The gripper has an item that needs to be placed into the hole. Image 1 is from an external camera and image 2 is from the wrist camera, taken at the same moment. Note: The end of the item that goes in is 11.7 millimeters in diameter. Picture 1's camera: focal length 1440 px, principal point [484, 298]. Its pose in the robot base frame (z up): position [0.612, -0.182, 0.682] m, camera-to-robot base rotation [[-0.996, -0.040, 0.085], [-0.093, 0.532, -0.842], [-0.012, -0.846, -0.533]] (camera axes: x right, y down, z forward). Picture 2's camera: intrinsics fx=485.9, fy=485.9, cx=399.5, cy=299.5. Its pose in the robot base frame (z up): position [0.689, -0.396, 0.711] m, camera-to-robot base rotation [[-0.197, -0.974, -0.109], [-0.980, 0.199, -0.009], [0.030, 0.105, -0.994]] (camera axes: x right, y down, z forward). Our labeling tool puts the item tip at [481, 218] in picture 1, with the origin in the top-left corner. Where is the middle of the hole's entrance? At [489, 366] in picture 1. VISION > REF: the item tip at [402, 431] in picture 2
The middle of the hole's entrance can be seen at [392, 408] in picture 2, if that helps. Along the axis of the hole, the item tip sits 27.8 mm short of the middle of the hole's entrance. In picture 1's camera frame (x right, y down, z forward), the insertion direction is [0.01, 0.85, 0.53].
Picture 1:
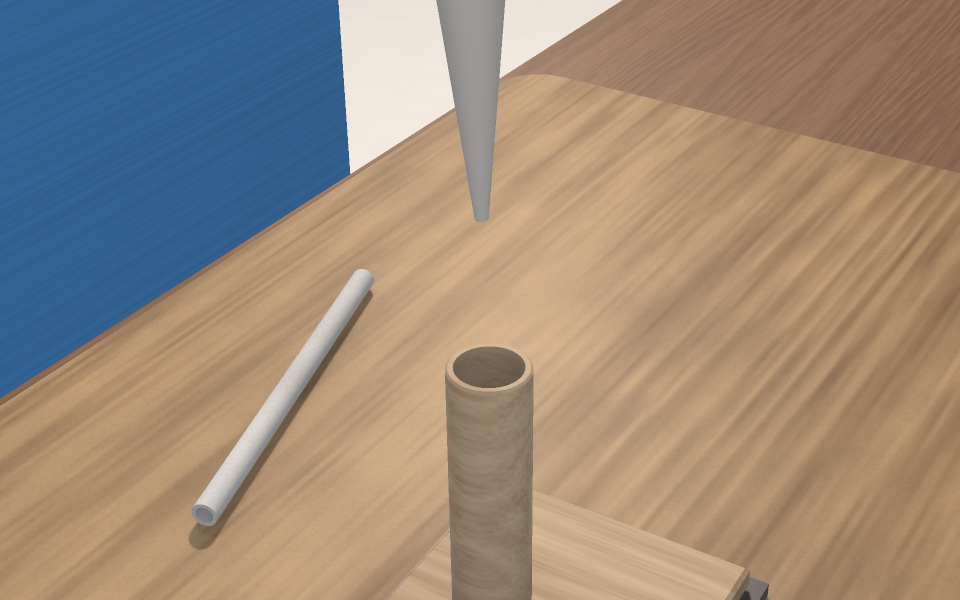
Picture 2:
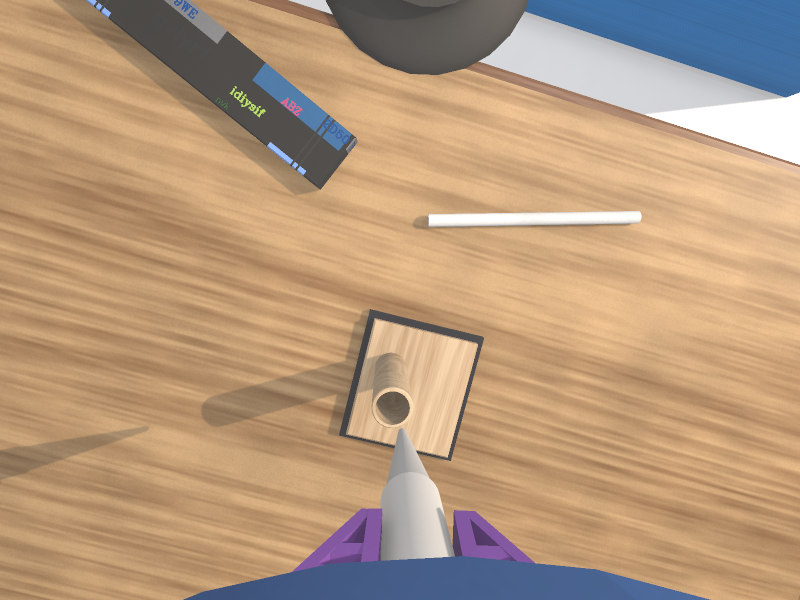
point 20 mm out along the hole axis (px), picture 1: [487, 268]
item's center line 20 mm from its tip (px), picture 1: [476, 106]
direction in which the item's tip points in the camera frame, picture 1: [0.04, 0.85, 0.52]
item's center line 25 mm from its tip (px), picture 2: [406, 464]
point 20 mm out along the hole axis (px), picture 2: [393, 428]
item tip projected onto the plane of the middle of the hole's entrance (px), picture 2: [399, 403]
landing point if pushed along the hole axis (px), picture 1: [483, 357]
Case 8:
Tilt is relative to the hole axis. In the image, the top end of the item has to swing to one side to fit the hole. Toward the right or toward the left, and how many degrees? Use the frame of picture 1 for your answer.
Toward the right, 2°
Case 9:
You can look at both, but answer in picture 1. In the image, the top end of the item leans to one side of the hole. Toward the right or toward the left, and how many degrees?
Toward the left, 2°
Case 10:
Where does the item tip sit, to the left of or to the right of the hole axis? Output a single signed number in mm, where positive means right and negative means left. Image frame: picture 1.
-0.9
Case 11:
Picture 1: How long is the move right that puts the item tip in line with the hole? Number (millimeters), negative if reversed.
0.9
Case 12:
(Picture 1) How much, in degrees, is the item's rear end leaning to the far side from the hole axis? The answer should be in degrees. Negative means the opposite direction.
1
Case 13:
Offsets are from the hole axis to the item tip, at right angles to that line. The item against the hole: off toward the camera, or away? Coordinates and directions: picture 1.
away
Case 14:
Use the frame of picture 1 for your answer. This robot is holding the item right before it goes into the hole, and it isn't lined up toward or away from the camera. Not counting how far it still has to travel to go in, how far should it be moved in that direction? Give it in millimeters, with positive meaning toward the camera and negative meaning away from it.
+3.0 mm
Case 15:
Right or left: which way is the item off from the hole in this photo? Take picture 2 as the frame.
It's off to the right.
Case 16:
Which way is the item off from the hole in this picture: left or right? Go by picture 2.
right
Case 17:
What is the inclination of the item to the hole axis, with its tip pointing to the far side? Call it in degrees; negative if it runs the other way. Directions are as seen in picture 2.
2
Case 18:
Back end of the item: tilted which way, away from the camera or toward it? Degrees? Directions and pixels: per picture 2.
Toward the camera, 2°
